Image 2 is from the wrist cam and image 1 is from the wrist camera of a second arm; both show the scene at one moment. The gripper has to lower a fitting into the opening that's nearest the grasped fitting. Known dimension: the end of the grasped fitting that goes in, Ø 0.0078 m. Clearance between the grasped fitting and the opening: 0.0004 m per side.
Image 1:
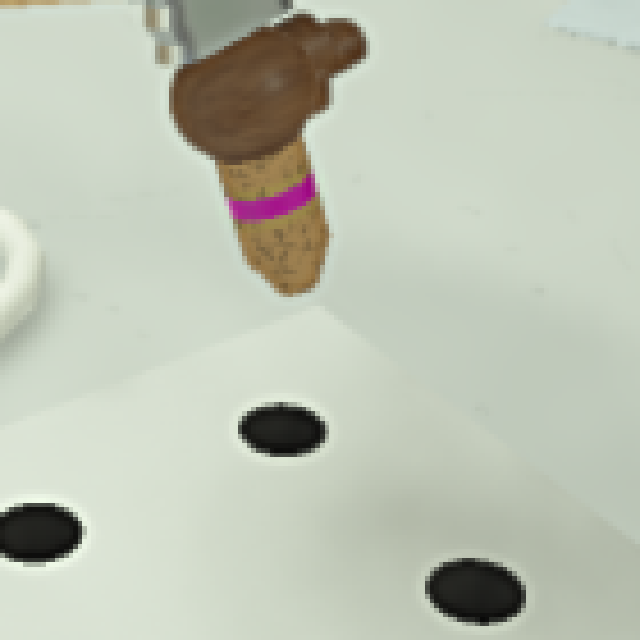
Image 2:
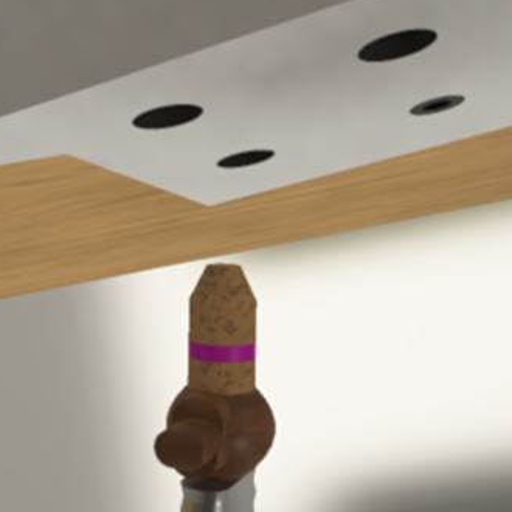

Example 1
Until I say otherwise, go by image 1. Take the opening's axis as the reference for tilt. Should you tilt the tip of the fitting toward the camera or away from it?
away
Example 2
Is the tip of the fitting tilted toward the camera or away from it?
toward
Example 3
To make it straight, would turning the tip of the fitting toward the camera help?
No
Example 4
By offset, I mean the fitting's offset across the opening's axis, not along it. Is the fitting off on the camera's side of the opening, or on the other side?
the camera's side
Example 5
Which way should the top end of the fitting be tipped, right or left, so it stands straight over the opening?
It should be tipped right.
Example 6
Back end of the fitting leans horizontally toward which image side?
Left
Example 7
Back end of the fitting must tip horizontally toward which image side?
Right
